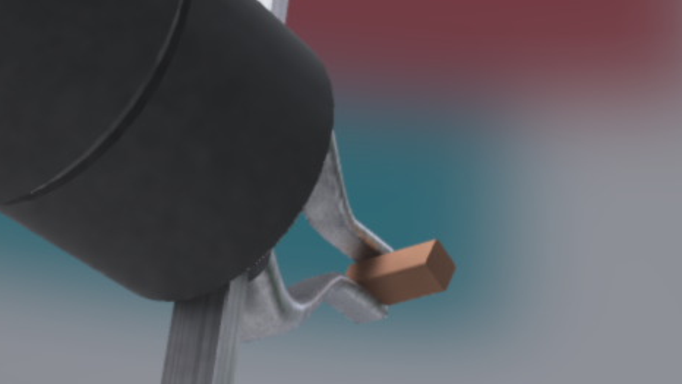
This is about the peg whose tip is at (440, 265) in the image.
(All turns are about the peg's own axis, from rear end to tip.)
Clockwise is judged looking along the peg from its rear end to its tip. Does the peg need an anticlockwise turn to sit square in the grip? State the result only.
no
